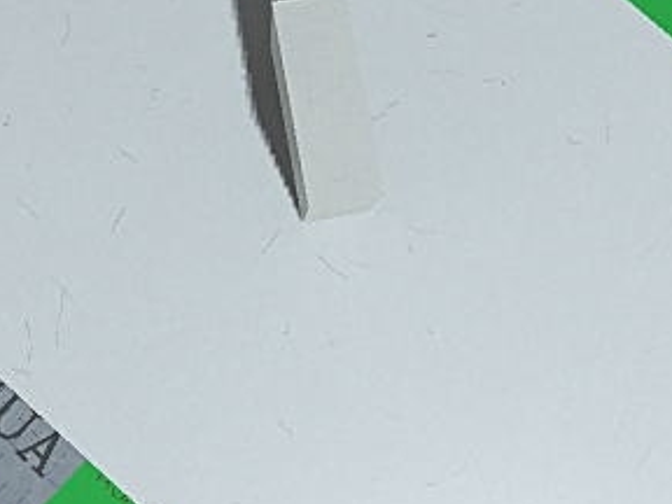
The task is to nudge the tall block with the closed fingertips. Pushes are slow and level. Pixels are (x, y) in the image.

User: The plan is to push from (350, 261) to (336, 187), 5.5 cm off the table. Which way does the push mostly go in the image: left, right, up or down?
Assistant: up

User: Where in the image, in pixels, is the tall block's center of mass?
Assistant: (322, 114)

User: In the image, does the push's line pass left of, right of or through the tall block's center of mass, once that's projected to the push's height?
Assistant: Through it

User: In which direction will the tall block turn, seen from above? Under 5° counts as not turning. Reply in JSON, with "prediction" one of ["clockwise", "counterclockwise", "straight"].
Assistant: {"prediction": "straight"}
